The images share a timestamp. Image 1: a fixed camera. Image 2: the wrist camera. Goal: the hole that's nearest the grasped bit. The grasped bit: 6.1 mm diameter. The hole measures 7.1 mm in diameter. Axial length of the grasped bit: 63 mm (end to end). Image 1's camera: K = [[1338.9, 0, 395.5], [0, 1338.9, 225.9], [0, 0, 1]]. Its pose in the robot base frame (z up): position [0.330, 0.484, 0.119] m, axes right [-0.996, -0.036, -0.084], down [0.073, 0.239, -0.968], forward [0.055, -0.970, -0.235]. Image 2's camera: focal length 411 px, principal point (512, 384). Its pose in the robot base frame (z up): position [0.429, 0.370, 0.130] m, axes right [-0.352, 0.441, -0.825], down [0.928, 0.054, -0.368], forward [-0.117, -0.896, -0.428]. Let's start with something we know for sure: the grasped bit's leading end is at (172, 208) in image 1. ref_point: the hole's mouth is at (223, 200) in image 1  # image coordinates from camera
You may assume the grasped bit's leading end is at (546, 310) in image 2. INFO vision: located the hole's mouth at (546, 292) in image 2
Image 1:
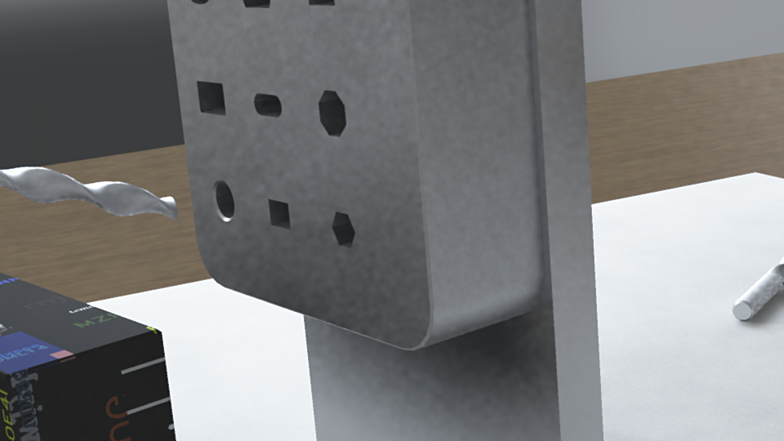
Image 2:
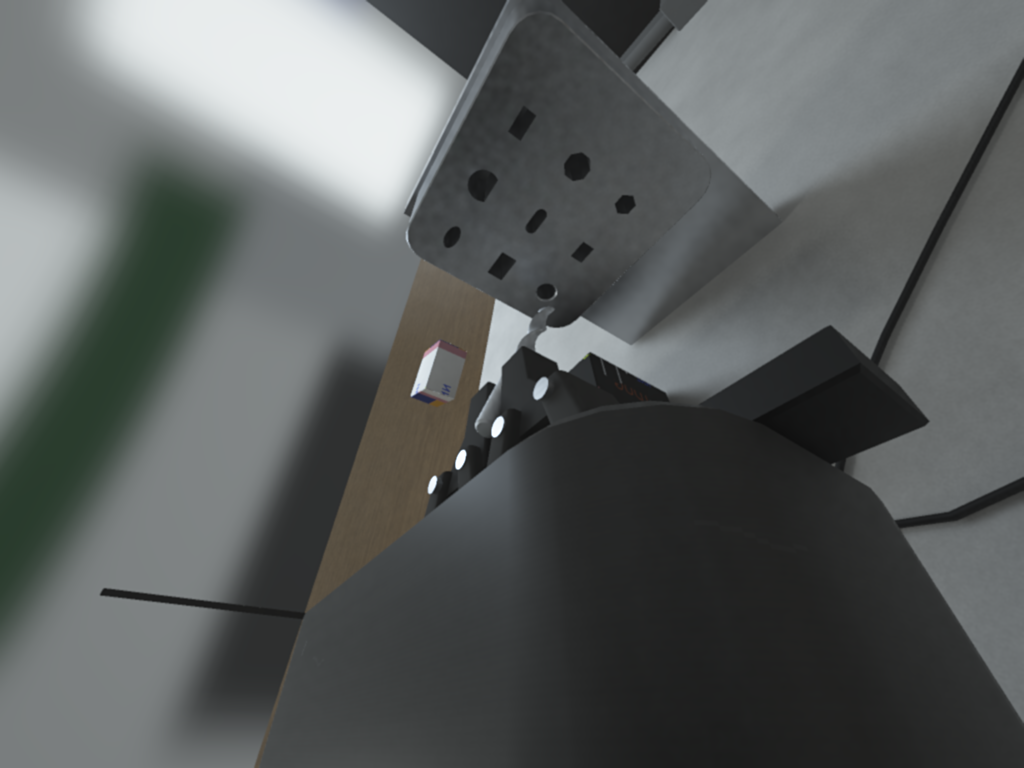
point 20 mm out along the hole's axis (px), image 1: (127, 222)
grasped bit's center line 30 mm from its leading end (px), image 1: (18, 181)
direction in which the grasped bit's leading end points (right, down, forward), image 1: [0.77, 0.15, 0.62]
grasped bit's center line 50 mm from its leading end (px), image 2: (503, 395)
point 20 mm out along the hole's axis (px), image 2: (550, 328)
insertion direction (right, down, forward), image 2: [-0.01, -0.75, 0.66]
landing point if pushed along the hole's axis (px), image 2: (544, 292)
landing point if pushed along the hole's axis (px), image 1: (222, 197)

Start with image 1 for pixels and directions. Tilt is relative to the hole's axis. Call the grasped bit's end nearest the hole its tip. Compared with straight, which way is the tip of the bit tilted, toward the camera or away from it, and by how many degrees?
Away from the camera, 5°

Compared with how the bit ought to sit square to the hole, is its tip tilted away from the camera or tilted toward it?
Away from the camera

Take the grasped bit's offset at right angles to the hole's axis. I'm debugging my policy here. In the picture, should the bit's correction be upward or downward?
Downward

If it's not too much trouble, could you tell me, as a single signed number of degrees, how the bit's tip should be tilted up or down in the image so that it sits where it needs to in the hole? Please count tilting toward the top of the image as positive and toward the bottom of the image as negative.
+20°

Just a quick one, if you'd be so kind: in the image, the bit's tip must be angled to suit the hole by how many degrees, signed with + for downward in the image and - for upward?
-20°

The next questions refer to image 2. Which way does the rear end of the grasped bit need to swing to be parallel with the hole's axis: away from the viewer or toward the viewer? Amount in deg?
away, 14 degrees

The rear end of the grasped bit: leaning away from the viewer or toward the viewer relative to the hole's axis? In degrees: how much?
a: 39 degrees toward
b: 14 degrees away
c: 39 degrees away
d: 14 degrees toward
d
